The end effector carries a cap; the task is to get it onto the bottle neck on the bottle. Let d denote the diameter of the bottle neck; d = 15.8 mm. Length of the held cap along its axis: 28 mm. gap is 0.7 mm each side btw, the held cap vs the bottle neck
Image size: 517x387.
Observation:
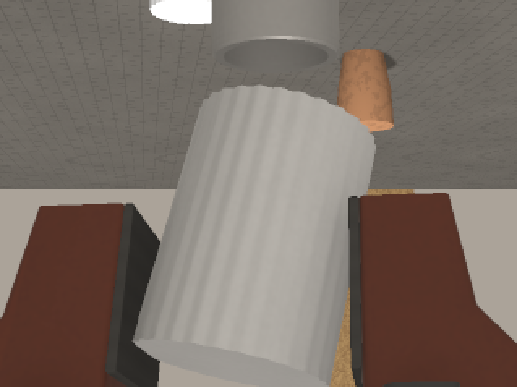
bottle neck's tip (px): (276, 57)
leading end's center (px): (287, 131)
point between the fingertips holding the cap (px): (251, 226)
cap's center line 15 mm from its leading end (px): (259, 248)
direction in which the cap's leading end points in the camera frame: [0.19, -0.90, 0.39]
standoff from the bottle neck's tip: 9.8 mm
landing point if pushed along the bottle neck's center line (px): (286, 52)
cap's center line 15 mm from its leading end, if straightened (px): (290, 257)
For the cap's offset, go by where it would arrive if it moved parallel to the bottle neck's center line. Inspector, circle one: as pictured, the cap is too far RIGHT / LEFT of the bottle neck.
Right
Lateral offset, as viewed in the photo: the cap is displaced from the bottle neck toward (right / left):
Right
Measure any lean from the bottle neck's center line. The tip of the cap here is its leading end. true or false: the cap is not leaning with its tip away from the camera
false
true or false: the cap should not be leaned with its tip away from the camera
true
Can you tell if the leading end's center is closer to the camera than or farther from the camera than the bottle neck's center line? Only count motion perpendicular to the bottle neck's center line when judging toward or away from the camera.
closer
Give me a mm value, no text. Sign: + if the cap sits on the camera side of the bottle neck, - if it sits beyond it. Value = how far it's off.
2.2
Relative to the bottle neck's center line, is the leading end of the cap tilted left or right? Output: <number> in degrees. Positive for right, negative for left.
13.4
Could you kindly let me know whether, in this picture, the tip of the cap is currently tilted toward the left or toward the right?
The tip is tilted toward the right.
